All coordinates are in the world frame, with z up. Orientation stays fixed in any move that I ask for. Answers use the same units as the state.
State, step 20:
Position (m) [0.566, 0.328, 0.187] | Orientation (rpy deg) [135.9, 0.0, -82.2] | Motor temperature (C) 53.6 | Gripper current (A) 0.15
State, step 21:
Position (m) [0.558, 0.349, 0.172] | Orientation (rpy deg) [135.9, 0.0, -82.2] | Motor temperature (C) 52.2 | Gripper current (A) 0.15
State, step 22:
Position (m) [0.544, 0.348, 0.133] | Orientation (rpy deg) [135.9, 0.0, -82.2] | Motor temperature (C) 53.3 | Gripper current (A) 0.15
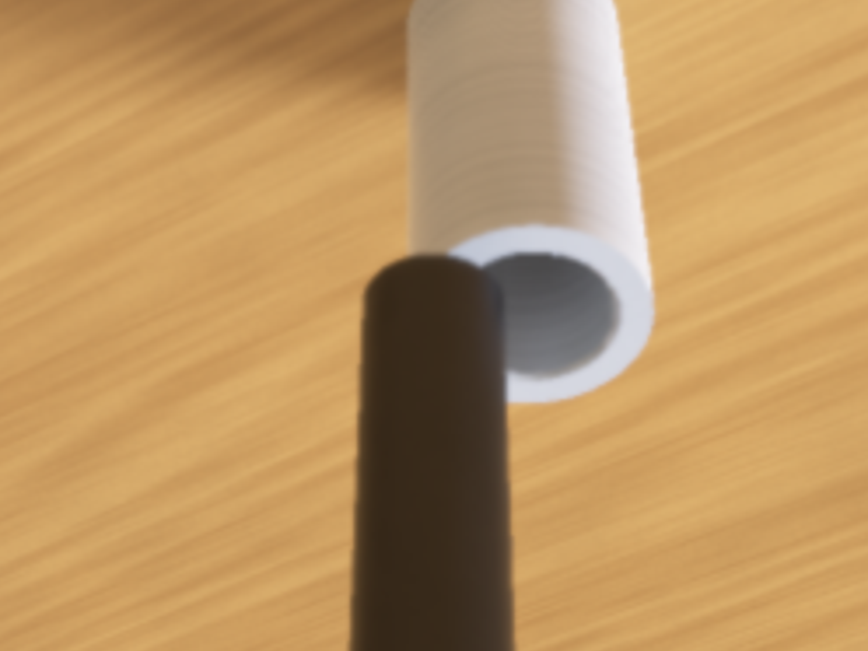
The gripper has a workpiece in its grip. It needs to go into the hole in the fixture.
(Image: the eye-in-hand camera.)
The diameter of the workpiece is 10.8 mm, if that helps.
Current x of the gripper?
0.544
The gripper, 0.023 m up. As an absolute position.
[0.544, 0.348, 0.156]
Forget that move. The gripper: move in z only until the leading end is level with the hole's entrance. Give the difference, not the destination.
[0.000, 0.000, -0.004]
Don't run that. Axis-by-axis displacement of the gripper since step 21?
[-0.014, -0.001, -0.039]
